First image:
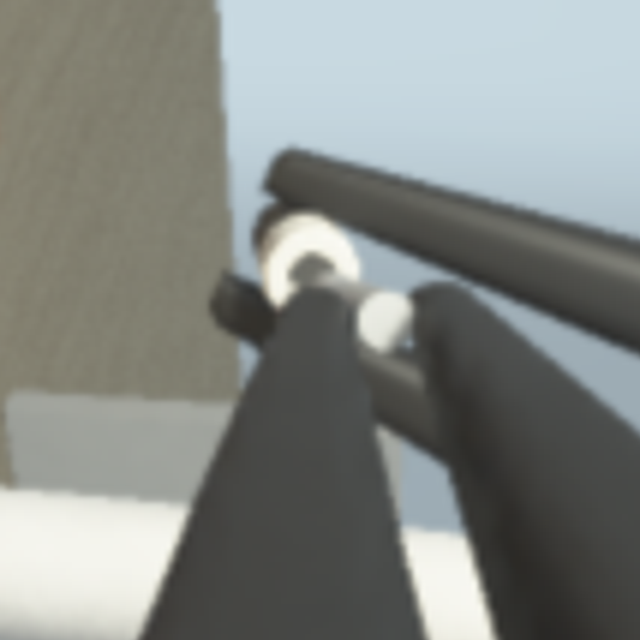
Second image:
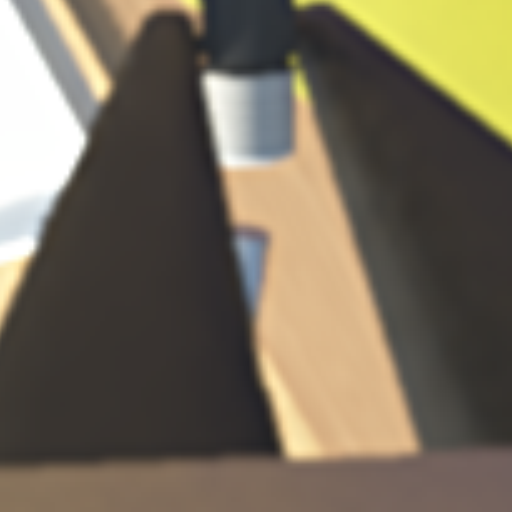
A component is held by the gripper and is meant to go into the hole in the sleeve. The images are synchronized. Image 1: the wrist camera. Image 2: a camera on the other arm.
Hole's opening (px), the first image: [312, 277]
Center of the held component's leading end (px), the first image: [331, 295]
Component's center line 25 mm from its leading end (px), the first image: [376, 316]
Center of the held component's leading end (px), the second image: [247, 231]
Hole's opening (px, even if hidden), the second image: [248, 151]
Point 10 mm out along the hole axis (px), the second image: [249, 228]
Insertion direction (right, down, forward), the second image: [-0.03, -0.98, -0.17]
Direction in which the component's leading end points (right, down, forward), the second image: [0.12, -0.98, -0.15]
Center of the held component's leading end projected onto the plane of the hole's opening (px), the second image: [246, 155]
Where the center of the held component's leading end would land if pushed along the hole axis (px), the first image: [323, 278]
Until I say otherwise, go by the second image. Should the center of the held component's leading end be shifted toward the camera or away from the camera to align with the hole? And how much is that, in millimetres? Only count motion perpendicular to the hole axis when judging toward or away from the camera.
Away, 1 mm
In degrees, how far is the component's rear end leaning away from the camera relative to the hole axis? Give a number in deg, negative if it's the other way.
-2
